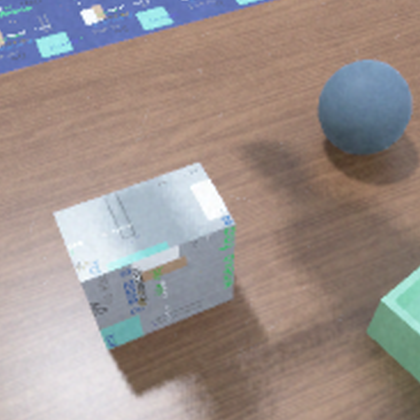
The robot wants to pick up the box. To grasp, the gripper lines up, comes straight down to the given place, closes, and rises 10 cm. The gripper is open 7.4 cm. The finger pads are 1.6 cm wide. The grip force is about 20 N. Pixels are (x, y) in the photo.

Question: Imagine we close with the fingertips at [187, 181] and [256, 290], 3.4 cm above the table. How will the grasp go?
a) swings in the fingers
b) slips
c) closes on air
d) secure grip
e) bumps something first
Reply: d
